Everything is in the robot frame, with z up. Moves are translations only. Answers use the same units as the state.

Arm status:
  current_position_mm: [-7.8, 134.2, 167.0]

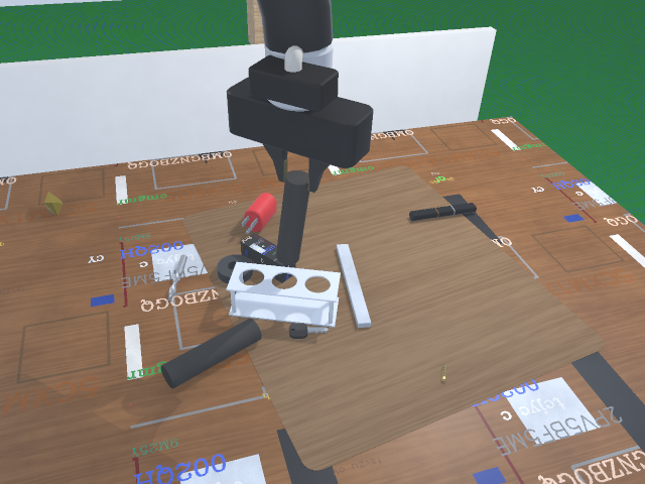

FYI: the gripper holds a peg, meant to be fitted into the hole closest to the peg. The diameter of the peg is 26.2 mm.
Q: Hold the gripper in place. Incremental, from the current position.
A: [0.0, 0.0, 0.0]
